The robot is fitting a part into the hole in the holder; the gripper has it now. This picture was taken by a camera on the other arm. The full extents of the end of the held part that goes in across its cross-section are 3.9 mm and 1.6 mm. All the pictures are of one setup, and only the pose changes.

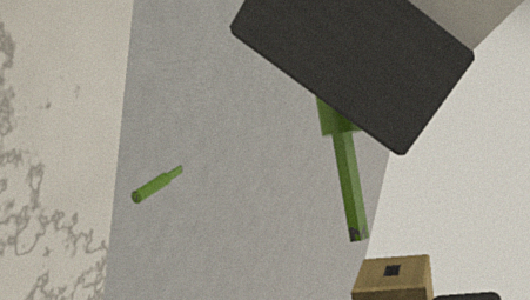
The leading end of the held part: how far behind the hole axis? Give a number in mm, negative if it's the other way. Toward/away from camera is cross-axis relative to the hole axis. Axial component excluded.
0.7
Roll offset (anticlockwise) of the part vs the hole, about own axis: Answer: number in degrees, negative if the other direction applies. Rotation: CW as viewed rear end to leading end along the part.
-9
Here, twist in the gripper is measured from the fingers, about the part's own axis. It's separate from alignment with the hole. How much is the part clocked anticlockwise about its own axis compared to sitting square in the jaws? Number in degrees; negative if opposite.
-8
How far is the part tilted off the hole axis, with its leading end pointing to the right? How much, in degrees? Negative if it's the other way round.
2
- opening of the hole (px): (392, 270)

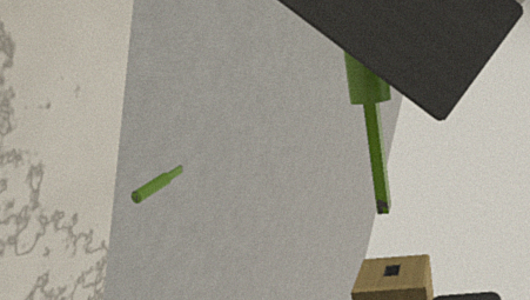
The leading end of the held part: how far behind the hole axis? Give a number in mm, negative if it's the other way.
0.0
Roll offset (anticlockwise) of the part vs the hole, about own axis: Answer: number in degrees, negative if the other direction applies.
0
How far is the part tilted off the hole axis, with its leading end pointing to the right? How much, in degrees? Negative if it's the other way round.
0
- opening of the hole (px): (392, 270)

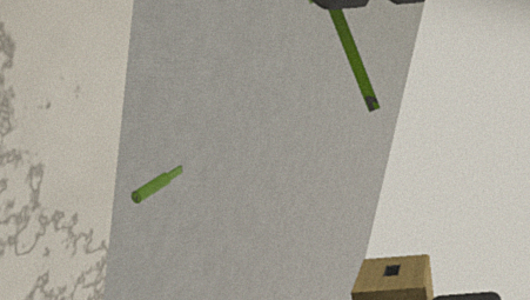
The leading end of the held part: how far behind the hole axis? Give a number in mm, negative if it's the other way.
2.7
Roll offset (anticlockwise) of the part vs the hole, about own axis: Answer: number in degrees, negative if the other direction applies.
11
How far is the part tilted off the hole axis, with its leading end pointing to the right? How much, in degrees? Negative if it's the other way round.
15
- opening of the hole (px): (392, 270)

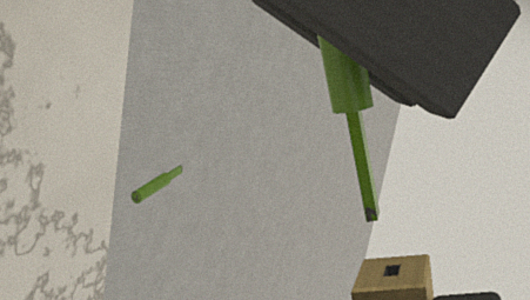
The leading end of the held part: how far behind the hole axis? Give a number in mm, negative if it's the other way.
-0.5
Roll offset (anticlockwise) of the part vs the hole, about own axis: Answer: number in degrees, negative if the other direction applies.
2
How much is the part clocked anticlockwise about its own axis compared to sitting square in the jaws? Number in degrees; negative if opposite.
-18
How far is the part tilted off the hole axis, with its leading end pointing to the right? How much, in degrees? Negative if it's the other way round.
3
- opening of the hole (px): (392, 270)
